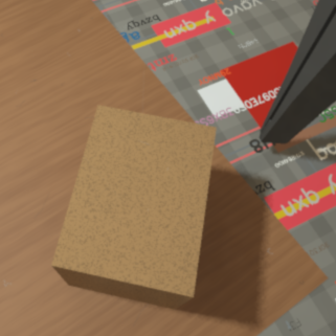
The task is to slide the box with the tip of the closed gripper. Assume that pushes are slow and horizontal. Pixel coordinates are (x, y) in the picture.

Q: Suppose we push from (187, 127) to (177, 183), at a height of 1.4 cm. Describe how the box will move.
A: It slides, and turns clockwise by about 10° (seen from above).
